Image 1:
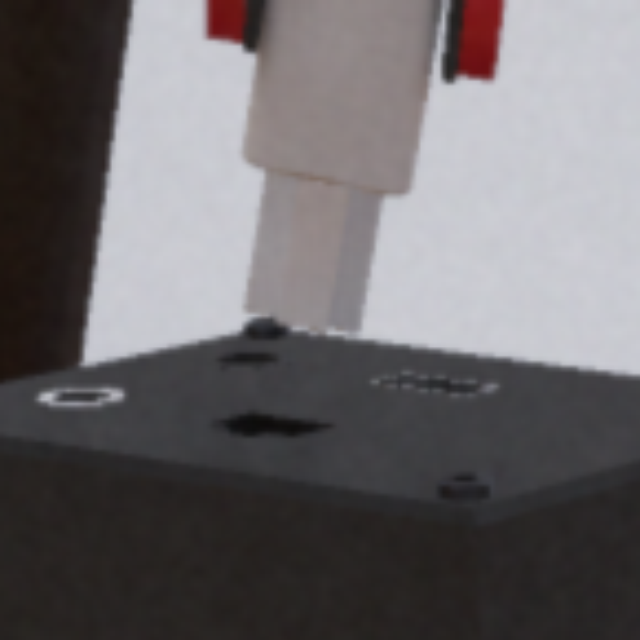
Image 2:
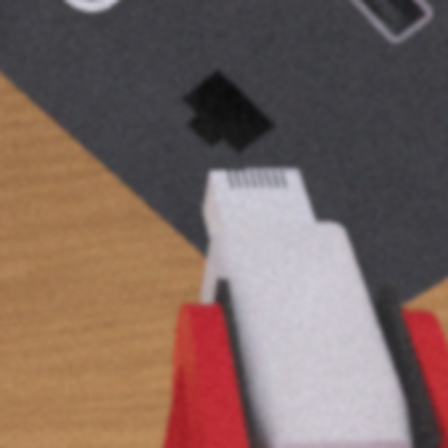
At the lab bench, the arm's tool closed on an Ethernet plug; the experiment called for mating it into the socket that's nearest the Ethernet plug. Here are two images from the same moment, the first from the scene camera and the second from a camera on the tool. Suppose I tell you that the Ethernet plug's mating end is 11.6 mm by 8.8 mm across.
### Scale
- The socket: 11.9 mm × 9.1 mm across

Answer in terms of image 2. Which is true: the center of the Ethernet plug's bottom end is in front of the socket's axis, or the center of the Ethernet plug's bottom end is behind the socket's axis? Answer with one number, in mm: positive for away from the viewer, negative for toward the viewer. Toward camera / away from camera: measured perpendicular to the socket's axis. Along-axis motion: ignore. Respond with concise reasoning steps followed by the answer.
Image 2: tip at (249, 189), socket at (228, 112)
Image 1: tip at (302, 316), socket at (271, 424)
Let g be the gap along the axis, d the offset away from image 2's camera, and s the offset to the right in image 2
s ≈ 3.7 mm
In image 2 it looks 9.8 mm out along the axis: 0.51 g + 0.86 d - 0.02 s = 9.8
In image 1 it looks 10.7 mm out along the axis: 0.98 g - 0.2 d + 0.01 s = 10.7
Solving: g = 11.8 mm, d = 4.5 mm
=> 4.5
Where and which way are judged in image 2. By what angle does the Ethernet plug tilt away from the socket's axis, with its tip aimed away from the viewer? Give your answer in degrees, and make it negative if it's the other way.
-4
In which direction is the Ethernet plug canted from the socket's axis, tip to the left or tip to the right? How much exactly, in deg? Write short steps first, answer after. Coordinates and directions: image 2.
Tip at (249, 189)
30 mm back along its center line: (295, 349)
If it were straight, that would be at (240, 334)
The difference has a component of 56.7 px to the right
At about 8.74 px/mm, that's 56.7 / 8.74 = 6.5 mm
Its back end leans asin(6.5 / 30) = 13° that way, so its tip points to the left
=> 13 degrees left
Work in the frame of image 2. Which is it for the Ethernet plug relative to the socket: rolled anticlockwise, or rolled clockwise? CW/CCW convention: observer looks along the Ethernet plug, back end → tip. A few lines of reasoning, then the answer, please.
Across its tip, its midline runs from (206, 189) to (292, 189)
Matched to the socket, that would run from (220, 166) to (277, 211)
So it's rolled about 40° anticlockwise
=> anticlockwise
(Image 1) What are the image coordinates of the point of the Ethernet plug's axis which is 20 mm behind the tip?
(335, 119)
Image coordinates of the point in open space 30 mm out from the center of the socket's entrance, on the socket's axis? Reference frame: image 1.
(251, 126)
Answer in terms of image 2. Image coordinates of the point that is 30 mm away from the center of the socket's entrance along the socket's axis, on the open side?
(216, 241)
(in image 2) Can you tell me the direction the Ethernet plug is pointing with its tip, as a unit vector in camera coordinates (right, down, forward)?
[-0.06, -0.72, 0.69]
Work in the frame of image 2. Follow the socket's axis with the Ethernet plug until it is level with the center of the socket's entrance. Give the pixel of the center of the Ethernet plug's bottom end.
(253, 142)
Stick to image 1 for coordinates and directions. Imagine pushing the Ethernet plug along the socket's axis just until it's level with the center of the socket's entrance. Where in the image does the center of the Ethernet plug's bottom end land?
(310, 432)
